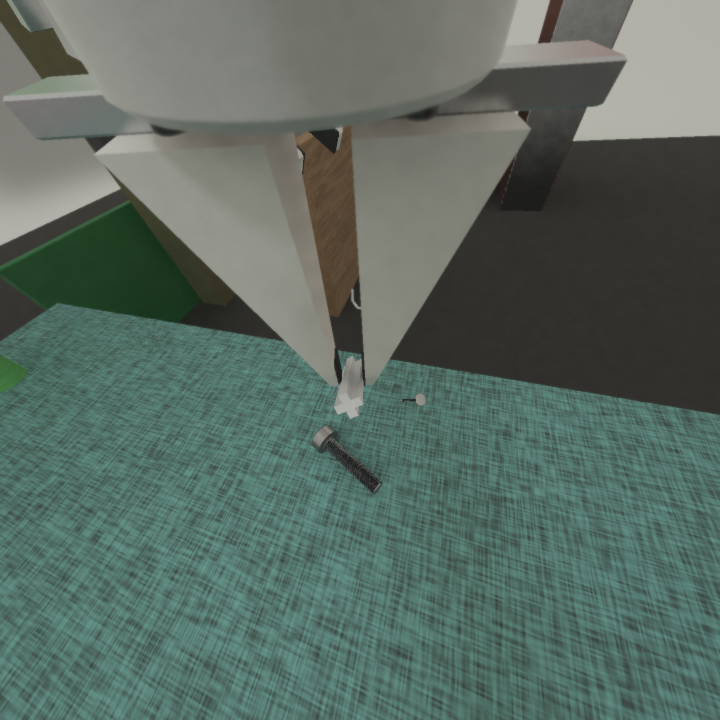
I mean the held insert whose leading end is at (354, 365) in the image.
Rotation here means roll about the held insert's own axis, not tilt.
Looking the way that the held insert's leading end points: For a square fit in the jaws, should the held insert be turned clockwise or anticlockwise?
Clockwise
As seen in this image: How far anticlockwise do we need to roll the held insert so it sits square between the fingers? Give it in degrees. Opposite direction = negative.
-22
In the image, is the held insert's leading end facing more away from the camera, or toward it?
Away
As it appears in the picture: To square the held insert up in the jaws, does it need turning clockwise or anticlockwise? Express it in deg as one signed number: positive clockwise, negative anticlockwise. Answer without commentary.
22
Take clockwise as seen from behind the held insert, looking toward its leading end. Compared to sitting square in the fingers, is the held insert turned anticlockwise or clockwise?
Anticlockwise
